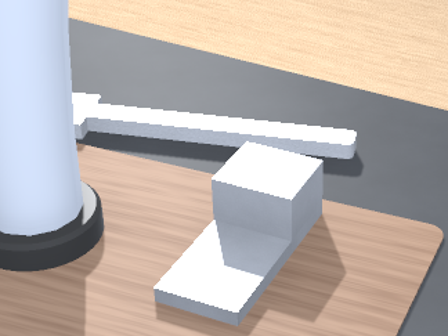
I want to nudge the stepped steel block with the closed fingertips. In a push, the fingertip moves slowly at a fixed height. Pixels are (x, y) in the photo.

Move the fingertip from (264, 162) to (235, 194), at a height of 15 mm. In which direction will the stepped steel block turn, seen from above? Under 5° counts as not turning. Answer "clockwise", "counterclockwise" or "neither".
counterclockwise
